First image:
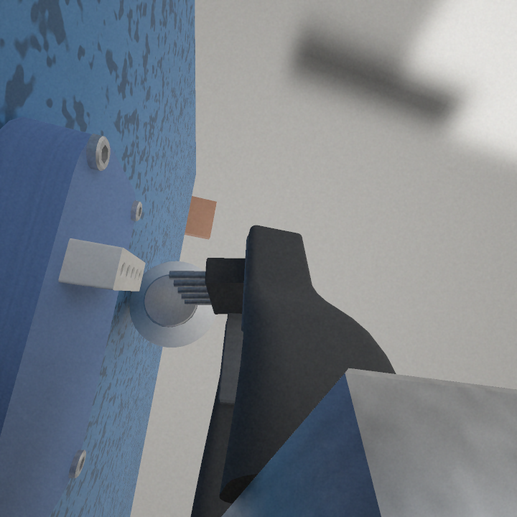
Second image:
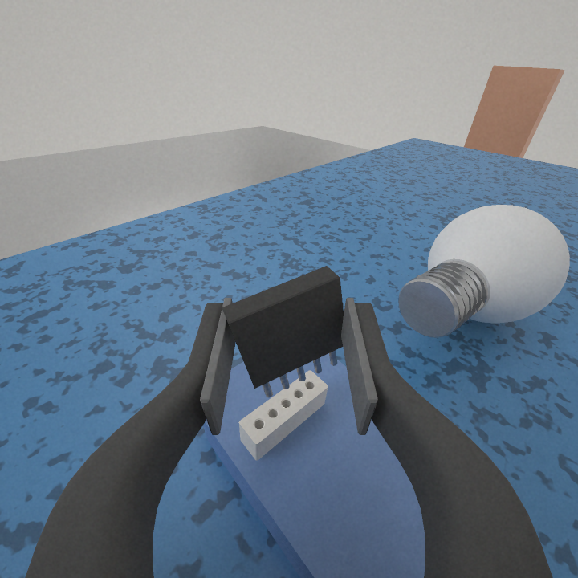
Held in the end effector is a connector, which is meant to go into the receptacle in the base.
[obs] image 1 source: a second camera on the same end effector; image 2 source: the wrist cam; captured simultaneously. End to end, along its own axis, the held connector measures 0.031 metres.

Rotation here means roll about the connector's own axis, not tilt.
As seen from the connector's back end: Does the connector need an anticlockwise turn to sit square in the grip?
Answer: No
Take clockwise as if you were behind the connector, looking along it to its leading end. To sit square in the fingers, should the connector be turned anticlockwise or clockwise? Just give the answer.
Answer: Clockwise
